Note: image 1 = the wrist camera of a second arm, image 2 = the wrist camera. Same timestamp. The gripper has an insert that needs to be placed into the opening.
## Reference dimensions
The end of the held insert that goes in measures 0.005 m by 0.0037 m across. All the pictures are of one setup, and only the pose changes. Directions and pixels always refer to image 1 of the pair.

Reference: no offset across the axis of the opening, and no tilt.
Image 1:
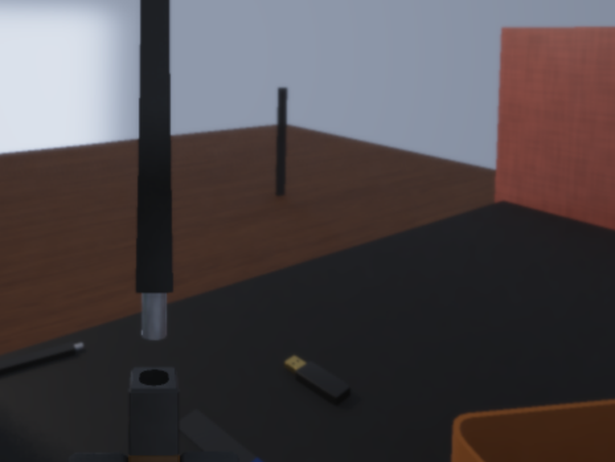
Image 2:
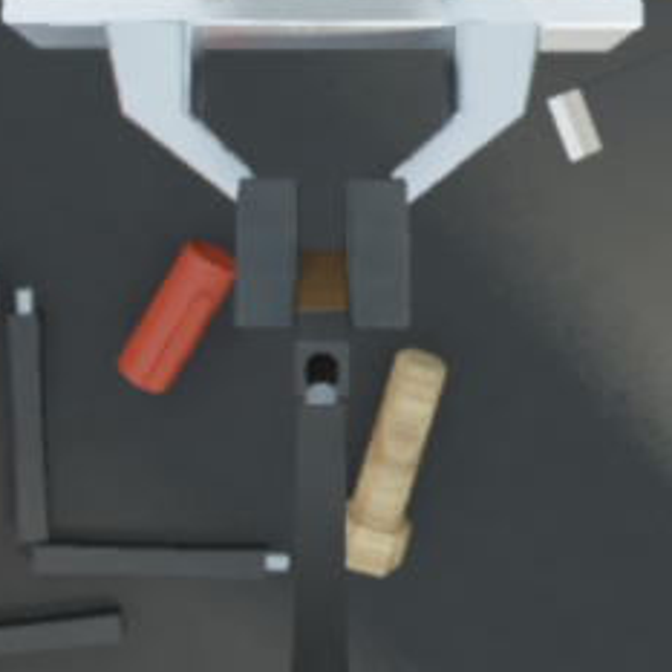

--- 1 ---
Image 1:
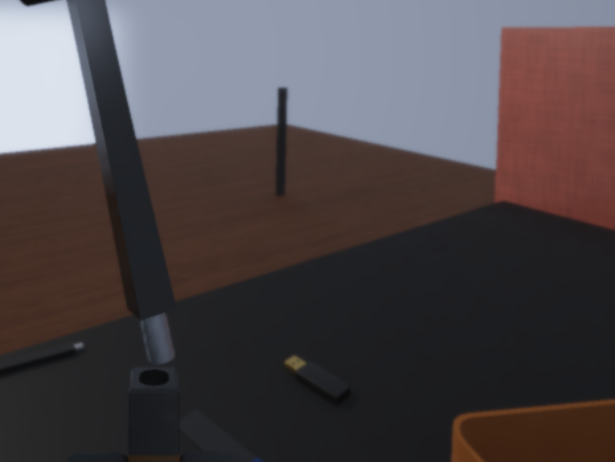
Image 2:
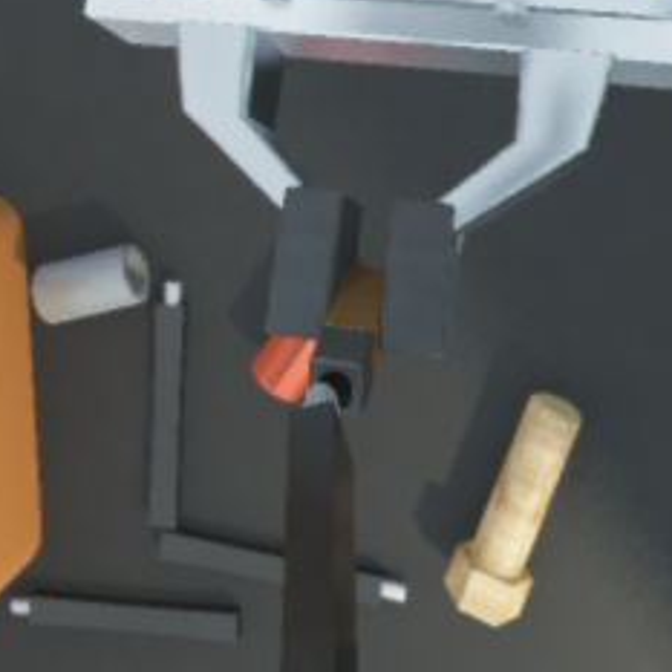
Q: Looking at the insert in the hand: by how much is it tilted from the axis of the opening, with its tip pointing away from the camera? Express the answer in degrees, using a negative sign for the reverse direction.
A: -1
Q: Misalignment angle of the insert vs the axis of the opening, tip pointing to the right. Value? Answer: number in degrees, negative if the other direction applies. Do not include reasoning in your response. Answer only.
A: 13
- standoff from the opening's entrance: 2.6 mm

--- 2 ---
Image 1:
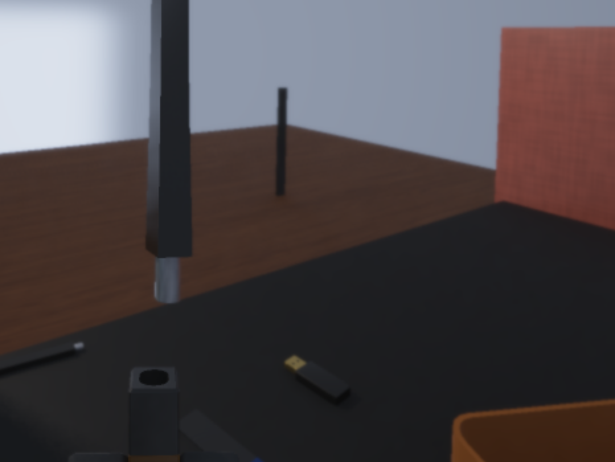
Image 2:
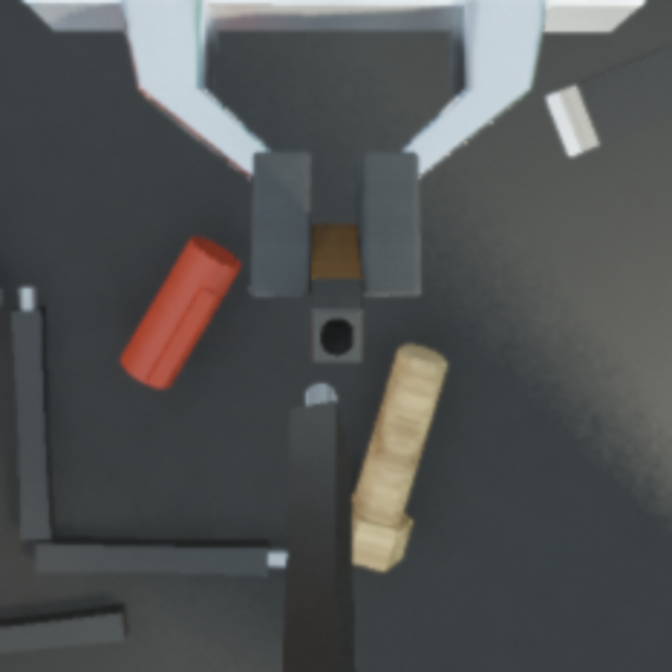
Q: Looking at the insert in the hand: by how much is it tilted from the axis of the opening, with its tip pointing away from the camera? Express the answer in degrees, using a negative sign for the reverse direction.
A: -1
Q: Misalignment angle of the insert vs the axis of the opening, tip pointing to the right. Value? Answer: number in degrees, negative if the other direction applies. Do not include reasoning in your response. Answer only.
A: -1
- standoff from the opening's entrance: 9.9 mm

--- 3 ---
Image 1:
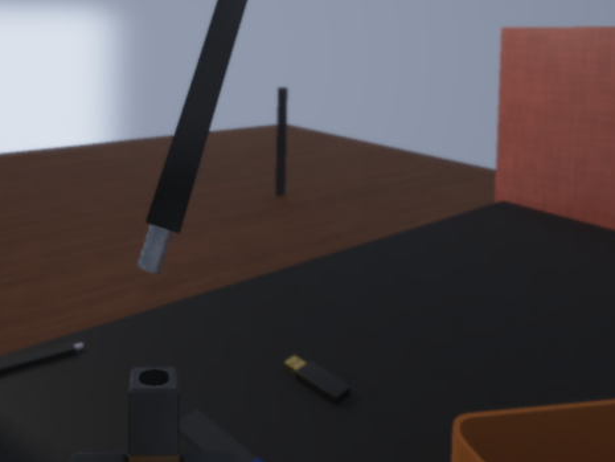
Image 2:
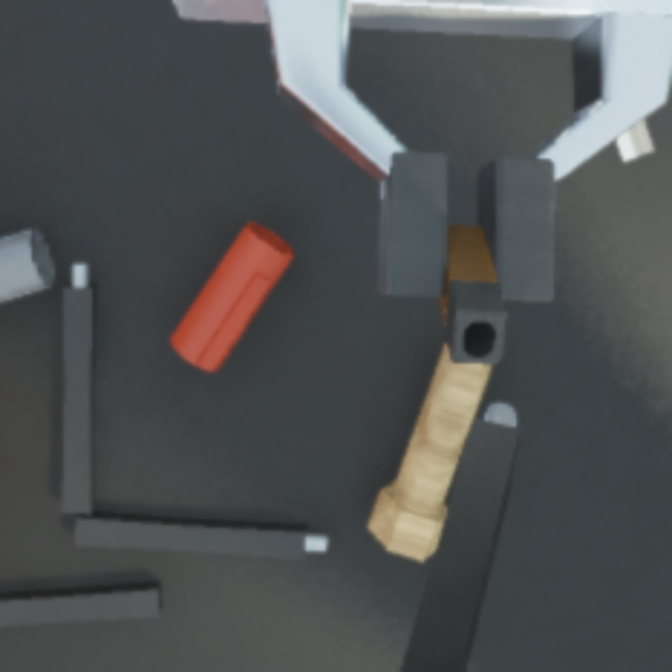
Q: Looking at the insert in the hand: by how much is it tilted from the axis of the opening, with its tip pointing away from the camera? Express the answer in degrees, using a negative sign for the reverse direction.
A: 0
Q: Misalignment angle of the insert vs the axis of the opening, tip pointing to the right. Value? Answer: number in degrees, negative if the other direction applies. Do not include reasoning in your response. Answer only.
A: -18
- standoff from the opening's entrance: 14.6 mm

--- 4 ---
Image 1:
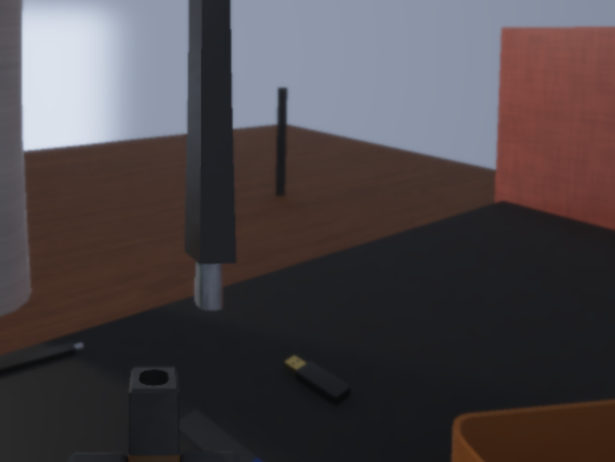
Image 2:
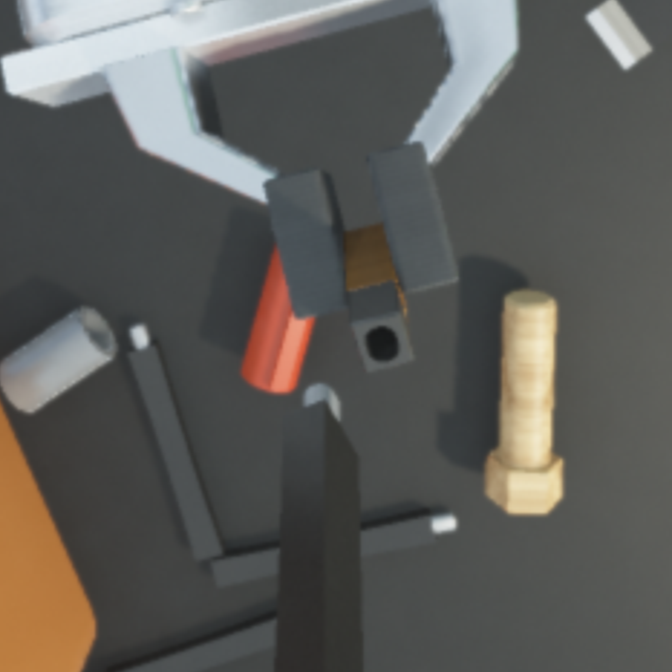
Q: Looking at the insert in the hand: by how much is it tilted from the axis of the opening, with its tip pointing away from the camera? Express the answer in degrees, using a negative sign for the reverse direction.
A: 1
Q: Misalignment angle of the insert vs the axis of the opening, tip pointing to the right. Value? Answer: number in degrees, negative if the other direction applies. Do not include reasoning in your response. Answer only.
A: -1
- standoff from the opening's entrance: 9.9 mm
